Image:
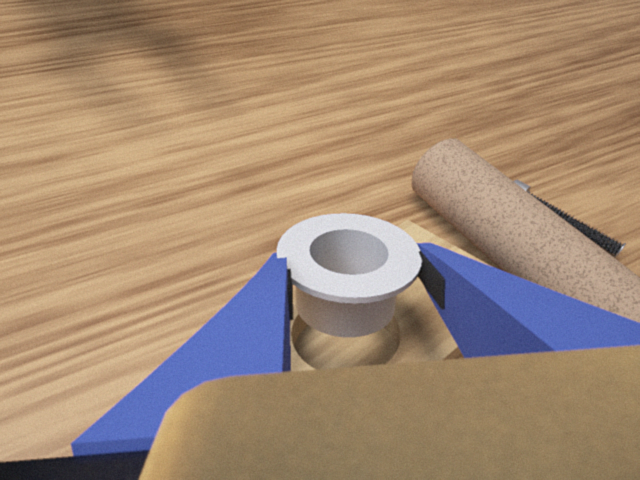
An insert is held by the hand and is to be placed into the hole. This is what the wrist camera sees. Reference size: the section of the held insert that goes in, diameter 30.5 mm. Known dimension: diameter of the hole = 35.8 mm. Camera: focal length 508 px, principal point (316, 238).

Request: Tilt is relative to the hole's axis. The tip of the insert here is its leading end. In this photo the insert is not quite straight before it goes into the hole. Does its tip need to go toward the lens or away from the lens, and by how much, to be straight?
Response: Away from the lens, 4°
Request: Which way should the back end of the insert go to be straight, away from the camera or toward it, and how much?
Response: Toward the camera, 4 degrees.
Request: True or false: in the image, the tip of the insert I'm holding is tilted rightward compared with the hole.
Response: False
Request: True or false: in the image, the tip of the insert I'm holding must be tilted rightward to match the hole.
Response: True
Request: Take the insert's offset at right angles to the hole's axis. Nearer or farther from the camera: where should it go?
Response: farther
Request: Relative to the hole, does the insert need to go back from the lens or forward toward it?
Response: Back from the lens, 2 mm.
